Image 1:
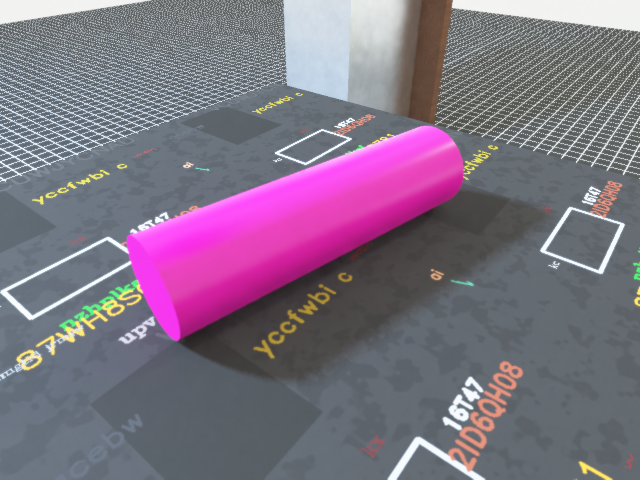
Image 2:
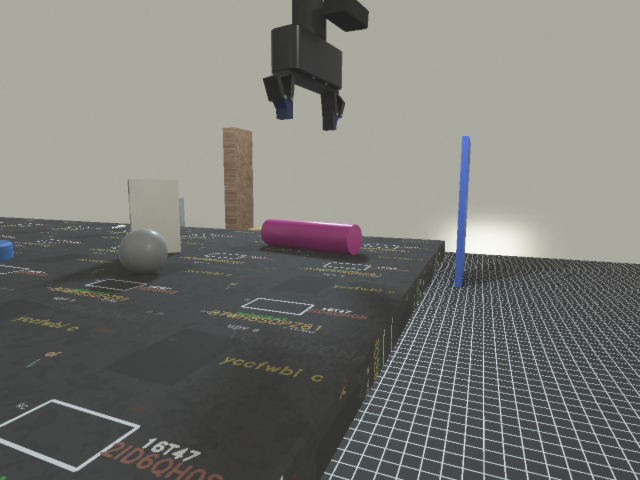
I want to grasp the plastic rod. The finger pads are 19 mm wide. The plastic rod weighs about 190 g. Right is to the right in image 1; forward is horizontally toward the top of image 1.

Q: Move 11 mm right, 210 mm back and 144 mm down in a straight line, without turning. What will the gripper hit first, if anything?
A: The tall block
